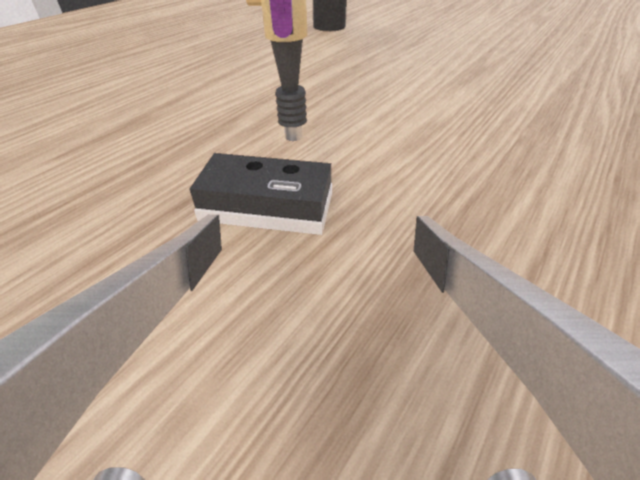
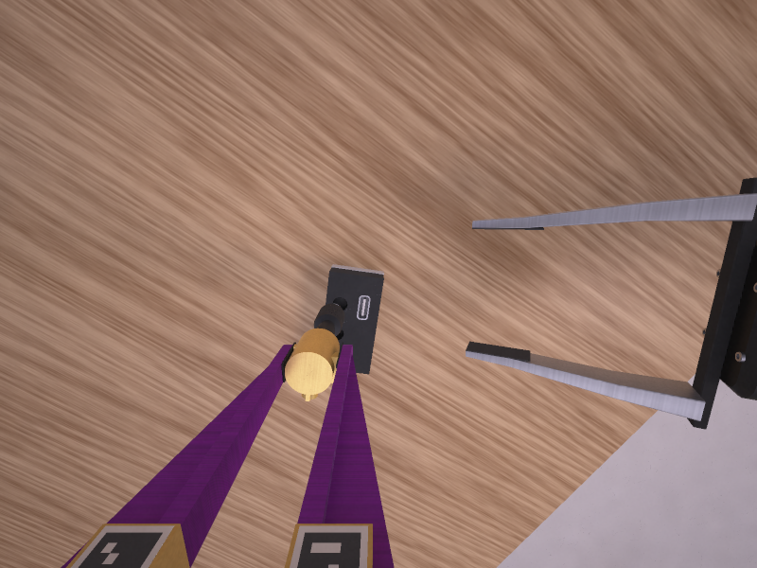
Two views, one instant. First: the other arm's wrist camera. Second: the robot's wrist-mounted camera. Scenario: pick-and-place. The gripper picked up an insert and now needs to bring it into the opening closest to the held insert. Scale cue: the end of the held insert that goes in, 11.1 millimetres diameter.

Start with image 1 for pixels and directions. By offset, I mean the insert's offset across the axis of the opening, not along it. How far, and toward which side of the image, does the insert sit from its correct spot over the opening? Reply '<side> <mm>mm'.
right 2.9mm
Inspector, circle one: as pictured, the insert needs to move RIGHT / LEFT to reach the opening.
Left
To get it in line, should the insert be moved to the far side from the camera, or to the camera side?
To the camera side, 1.7 mm.
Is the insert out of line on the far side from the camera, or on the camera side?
On the far side from the camera, 1.7 mm.
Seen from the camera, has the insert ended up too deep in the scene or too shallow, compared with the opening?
Too deep
